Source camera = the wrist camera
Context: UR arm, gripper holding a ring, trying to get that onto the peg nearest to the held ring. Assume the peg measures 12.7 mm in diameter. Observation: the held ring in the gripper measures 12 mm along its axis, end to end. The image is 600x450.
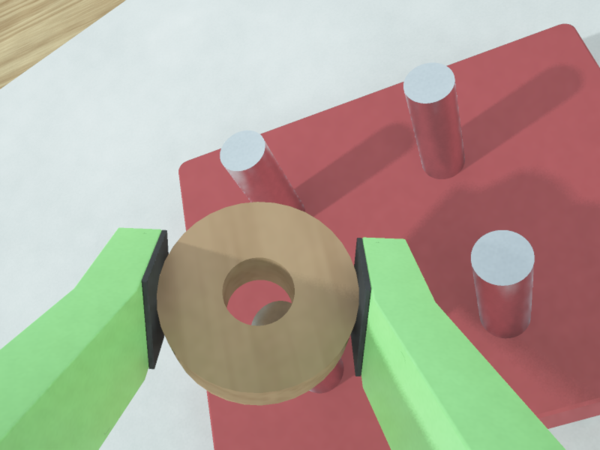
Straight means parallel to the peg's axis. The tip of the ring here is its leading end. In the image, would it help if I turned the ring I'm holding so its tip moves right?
Yes
